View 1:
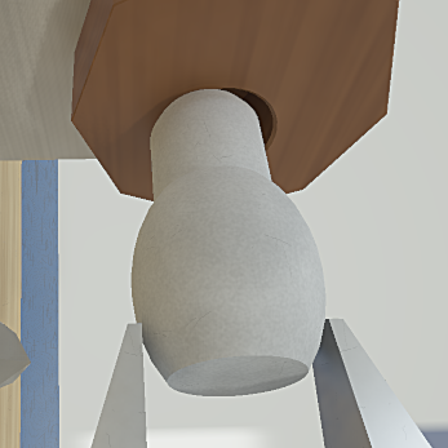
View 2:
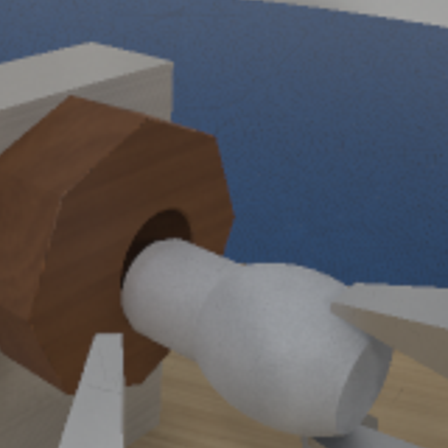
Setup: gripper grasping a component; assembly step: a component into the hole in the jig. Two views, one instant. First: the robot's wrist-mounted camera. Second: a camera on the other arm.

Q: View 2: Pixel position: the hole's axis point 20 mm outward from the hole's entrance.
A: (210, 284)

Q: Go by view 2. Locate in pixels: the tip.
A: (151, 282)

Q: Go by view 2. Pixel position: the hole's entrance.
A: (160, 261)

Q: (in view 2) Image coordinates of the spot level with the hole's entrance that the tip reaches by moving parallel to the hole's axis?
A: (150, 281)

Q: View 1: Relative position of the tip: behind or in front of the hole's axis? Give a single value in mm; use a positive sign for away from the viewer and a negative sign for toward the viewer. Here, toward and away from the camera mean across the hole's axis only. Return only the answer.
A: -5.7

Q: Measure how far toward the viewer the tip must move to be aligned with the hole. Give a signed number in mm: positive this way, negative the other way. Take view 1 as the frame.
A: -5.7

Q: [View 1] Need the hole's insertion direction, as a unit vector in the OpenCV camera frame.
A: [-0.02, -0.89, 0.46]

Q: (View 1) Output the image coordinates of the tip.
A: (202, 128)

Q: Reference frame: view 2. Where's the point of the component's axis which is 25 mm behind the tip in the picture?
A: (215, 312)

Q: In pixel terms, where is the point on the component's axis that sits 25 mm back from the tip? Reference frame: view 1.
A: (211, 194)

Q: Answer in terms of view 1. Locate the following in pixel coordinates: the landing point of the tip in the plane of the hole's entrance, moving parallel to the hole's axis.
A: (202, 126)

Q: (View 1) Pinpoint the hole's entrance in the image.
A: (217, 137)

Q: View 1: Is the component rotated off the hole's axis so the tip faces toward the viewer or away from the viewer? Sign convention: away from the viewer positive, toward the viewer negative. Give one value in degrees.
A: 0
